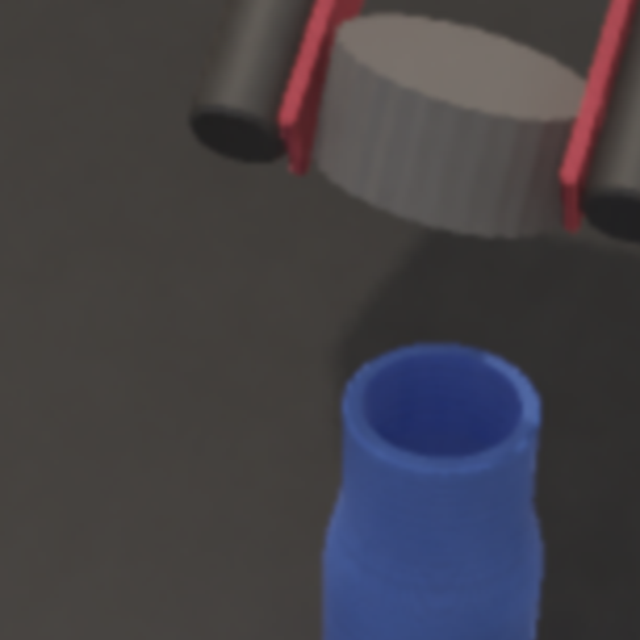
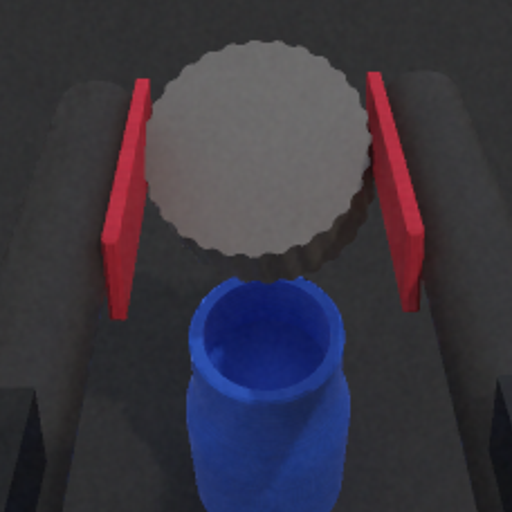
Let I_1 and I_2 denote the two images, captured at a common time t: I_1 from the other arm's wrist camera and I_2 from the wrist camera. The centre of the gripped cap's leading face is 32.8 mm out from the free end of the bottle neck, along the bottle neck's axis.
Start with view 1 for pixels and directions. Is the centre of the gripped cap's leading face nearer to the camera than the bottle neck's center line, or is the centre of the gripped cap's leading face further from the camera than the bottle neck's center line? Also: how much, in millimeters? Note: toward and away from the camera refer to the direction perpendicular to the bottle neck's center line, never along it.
3.7 mm nearer
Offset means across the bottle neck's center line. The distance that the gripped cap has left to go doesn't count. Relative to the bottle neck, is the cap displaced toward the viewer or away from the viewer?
Toward the viewer
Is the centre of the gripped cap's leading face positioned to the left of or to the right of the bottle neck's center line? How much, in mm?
1.6 mm left
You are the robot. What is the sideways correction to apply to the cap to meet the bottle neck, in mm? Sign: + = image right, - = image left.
+1.6 mm
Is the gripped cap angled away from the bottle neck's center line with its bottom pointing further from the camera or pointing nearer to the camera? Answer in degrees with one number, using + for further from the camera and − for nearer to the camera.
-15.3
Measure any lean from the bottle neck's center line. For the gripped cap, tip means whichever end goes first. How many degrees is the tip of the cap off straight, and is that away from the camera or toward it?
15.3°, toward the camera
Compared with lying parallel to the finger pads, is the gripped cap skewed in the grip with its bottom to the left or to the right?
Left
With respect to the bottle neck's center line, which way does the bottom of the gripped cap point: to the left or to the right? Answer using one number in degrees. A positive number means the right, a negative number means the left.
-11.5
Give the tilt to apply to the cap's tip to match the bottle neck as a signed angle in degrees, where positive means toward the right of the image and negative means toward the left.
+11.5°
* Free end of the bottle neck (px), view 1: (441, 404)
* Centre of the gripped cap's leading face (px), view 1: (438, 181)
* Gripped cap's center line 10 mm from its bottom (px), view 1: (462, 87)
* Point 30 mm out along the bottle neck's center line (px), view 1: (453, 184)
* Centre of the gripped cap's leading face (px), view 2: (268, 179)
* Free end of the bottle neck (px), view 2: (266, 333)
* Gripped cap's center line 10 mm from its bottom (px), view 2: (257, 151)
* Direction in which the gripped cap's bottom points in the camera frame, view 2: [0.19, 0.41, 0.89]
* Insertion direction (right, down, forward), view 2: [0.06, 0.67, 0.74]
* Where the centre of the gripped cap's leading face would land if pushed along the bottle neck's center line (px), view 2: (270, 311)
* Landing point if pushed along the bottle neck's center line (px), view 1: (427, 424)
